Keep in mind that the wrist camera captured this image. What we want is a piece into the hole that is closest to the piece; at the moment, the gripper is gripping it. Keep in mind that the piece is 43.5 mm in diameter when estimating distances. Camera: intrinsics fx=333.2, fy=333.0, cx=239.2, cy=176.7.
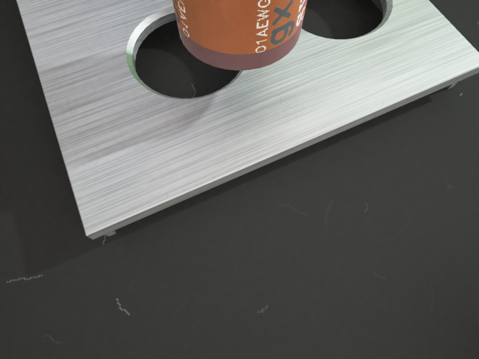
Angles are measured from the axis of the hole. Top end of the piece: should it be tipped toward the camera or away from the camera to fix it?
toward

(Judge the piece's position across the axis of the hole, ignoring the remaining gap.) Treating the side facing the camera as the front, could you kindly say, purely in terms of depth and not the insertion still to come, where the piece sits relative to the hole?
In front of it

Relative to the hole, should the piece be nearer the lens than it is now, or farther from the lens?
Farther

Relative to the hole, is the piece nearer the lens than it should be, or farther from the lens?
Nearer

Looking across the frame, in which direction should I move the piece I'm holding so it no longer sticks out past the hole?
To the left.
